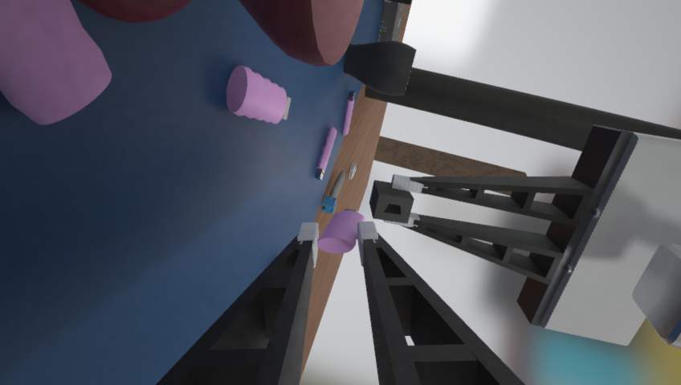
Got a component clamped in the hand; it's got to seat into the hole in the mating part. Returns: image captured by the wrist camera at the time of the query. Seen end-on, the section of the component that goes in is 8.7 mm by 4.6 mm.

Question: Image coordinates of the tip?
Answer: (351, 213)
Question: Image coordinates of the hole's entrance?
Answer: (393, 209)
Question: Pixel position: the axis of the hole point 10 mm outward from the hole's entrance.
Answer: (396, 217)
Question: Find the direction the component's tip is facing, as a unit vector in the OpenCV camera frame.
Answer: [0.18, -0.23, 0.96]
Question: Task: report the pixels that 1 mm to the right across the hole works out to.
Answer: 1.9
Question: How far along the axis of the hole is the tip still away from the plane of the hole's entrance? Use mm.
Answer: 18.0 mm
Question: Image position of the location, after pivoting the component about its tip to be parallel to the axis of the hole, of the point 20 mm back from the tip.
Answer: (352, 233)
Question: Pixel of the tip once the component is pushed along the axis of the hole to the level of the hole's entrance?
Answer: (349, 198)
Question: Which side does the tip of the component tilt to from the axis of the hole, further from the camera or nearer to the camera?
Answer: further
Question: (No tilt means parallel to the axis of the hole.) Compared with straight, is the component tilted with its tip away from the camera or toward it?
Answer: It's tilted with its tip away from the camera.
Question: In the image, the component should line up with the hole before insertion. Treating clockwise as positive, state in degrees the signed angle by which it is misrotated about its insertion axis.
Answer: -9°
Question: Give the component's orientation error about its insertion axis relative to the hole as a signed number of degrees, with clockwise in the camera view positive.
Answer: -9°
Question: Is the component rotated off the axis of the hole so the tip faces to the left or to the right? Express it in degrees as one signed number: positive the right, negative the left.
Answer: 8
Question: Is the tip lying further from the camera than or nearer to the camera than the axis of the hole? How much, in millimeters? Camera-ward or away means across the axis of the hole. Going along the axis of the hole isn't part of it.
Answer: 11.8 mm nearer
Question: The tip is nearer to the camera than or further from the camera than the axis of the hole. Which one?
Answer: nearer
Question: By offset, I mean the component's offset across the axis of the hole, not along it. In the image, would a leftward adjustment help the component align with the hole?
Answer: No
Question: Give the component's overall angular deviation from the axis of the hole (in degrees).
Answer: 13
